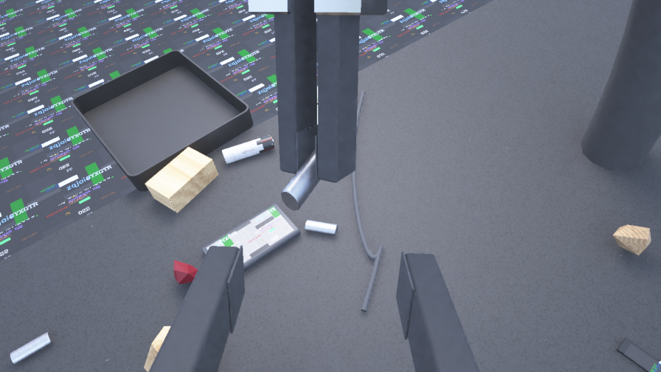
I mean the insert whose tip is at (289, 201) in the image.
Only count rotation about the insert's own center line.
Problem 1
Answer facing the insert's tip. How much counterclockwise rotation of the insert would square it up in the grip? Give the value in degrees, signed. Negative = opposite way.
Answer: 0
